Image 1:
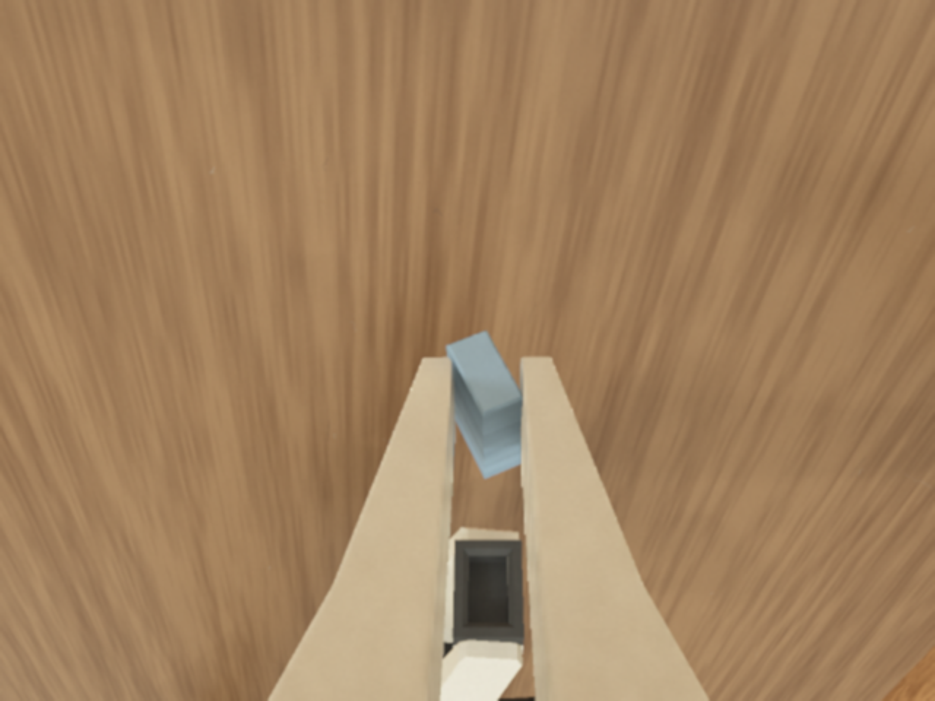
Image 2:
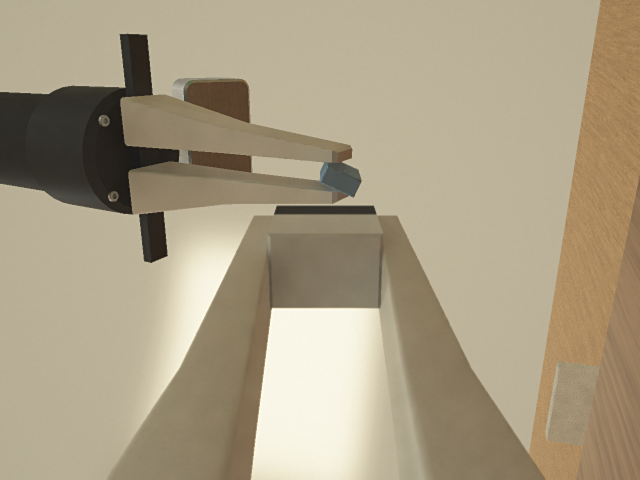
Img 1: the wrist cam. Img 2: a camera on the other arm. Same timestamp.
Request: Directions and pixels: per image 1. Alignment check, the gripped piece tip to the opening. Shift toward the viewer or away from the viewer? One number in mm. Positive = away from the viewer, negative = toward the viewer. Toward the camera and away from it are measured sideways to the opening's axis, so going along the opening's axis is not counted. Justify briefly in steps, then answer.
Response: Image 1: tip at [486, 439], opening at [488, 586]
Image 2: tip at [340, 182], opening at [325, 238]
Let g be the gap along the axis, d the offset away from image 1's camera, and s the offset to the right in image 1
s ≈ -0.3 mm
In image 1 it looks 25.4 mm out along the axis: 0.29 g + 0.96 d = 25.4
In image 2 it looks 20.9 mm out along the axis: 0.31 g + 0.95 s = 20.9
Solving: g = 68.3 mm, d = 5.8 mm
Answer: -5.8

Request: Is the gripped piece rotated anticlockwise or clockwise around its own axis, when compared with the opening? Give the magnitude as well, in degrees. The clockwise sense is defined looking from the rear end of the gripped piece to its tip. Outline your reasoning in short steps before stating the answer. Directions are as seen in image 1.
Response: Across its tip, its midline runs from [470, 446] to [501, 433]
Matched to the opening, that would run from [469, 439] to [503, 439]
So it's rolled about 25° anticlockwise
Answer: 25 degrees anticlockwise

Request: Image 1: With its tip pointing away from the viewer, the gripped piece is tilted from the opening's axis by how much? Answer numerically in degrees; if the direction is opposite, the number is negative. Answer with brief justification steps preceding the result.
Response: Tip at [486, 439]
20 mm back along its center line: [484, 383]
If it were straight, that would be at [486, 383]
The difference has a component of 0.1 px away from the viewer
At about 5.4 px/mm, that's 0.1 / 5.4 = 0.0 mm
Its rear end leans asin(0.0 / 20) = 0° that way
Answer: 0

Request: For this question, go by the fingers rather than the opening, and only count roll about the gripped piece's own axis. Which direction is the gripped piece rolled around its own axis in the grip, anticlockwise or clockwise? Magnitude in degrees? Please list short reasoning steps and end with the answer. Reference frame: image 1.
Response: Across its tip, its midline runs from [470, 446] to [501, 433]
Square in the fingers, that would run from [469, 439] to [503, 439]
So it's rolled about 25° anticlockwise
Answer: 25 degrees anticlockwise

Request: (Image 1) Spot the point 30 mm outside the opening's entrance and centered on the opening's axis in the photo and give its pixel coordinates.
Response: [488, 544]

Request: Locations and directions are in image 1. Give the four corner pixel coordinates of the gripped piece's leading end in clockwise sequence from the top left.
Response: [456, 417], [486, 404], [517, 463], [485, 477]

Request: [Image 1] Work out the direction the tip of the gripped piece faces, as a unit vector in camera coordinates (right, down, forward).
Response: [0.02, 0.54, 0.84]

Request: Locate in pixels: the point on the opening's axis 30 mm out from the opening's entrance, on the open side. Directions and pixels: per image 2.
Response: [325, 208]

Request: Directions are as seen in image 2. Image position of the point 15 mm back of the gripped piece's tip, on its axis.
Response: [339, 174]

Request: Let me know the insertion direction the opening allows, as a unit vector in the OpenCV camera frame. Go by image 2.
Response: [0.00, 0.31, -0.95]

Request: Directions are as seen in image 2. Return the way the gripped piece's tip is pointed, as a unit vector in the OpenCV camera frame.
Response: [0.00, 0.30, -0.95]

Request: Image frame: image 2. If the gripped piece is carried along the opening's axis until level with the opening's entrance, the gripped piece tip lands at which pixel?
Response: [347, 239]

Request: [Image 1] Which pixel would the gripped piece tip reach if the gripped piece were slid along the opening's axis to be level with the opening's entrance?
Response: [487, 564]

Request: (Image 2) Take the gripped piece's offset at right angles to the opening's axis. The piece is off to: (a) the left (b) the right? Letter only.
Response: b

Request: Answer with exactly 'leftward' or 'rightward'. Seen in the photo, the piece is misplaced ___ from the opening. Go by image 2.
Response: rightward
